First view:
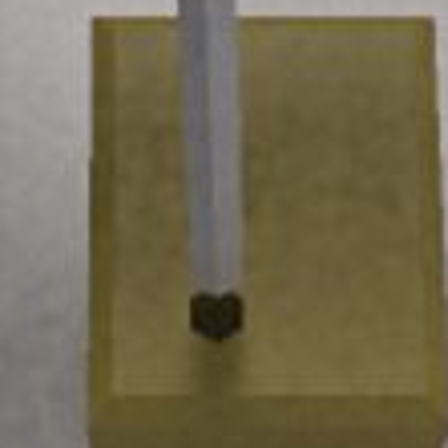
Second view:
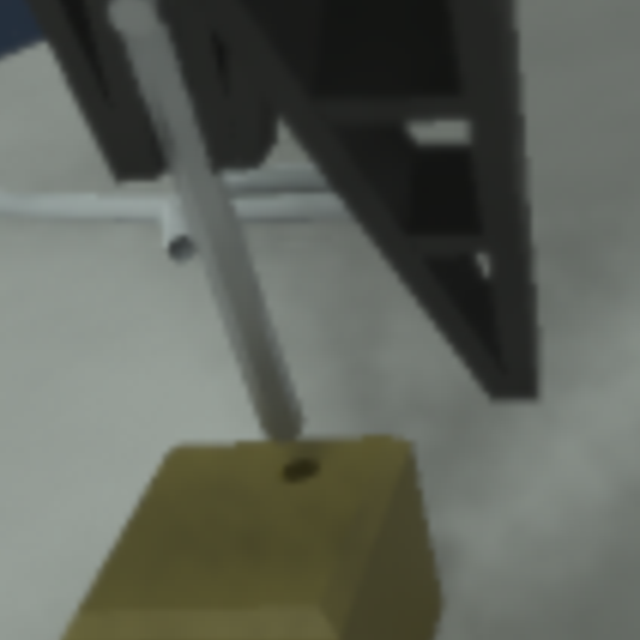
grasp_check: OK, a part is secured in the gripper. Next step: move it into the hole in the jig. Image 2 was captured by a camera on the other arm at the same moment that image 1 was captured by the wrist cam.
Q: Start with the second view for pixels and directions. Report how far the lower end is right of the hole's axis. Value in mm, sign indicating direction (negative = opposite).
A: -0.4
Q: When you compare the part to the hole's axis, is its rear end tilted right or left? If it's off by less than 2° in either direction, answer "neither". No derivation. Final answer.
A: left
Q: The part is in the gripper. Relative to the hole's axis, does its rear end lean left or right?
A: left
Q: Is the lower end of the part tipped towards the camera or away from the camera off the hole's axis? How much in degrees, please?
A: away, 18°
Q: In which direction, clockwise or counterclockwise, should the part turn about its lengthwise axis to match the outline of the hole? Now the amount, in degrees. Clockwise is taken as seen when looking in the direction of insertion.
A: 0°
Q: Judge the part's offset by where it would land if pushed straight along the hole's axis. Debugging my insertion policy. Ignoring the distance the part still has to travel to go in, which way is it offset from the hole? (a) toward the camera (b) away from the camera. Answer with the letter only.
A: a
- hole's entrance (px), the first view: x=216, y=313
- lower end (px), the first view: x=217, y=274
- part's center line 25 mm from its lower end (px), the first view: x=207, y=16
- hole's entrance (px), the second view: x=298, y=470
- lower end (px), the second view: x=284, y=430
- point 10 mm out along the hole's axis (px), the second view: x=276, y=373
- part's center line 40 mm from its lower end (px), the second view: x=162, y=67
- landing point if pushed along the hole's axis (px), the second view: x=295, y=477
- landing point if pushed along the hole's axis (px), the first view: x=215, y=297
